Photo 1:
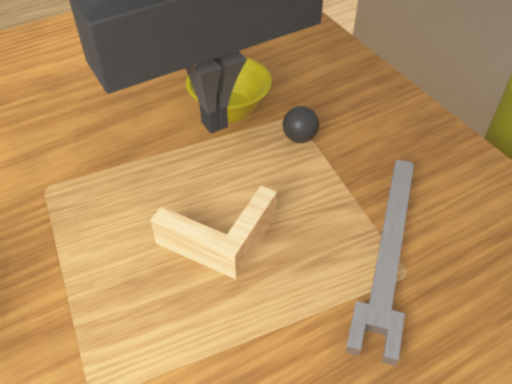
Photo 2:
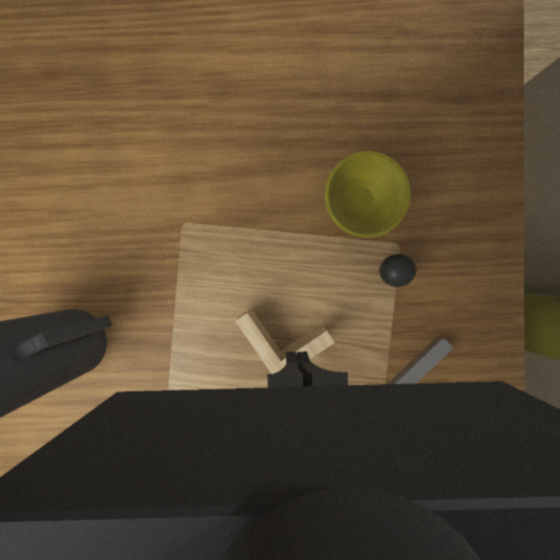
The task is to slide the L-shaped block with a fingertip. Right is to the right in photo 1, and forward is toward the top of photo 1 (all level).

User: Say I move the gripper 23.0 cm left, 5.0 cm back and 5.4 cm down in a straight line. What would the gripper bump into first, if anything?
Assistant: Nothing
